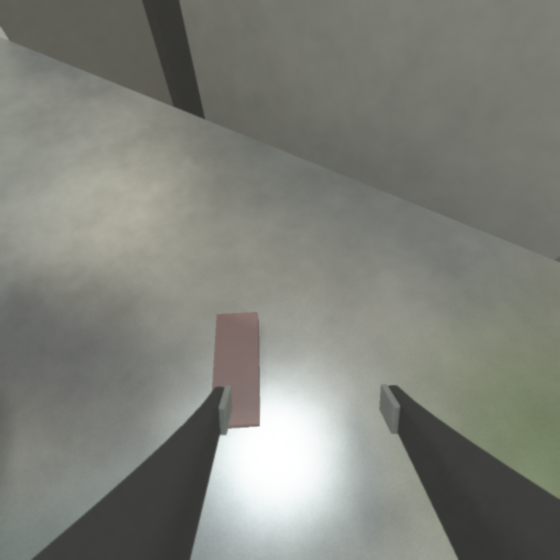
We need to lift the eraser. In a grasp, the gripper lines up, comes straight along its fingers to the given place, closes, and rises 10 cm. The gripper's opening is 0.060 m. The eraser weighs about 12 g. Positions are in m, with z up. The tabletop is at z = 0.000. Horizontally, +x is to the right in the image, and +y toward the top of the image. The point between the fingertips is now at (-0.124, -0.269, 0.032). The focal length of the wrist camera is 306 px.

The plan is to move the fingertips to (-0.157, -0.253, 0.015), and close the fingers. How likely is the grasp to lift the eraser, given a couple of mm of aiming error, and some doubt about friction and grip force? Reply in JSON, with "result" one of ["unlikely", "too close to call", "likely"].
{"result": "likely"}
